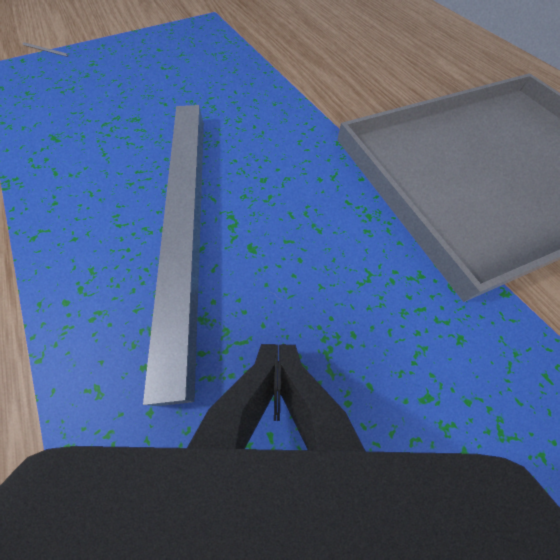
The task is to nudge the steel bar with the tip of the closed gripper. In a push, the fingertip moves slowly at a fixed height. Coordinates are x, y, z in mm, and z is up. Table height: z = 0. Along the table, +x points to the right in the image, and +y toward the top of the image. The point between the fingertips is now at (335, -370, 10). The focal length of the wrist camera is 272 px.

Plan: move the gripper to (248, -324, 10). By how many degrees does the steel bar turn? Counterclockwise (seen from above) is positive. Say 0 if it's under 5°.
-22

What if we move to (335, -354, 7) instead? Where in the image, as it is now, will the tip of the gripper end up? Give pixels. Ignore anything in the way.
(278, 329)

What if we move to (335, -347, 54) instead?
(278, 283)
